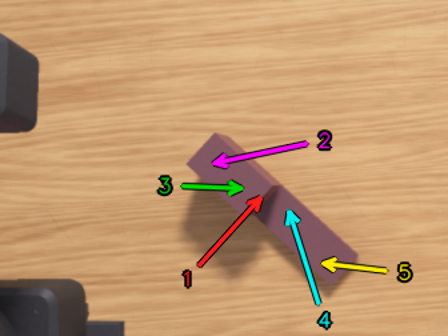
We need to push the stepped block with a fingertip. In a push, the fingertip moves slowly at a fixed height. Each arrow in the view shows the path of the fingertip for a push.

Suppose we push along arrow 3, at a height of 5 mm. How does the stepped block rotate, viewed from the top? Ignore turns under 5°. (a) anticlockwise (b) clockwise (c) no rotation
b
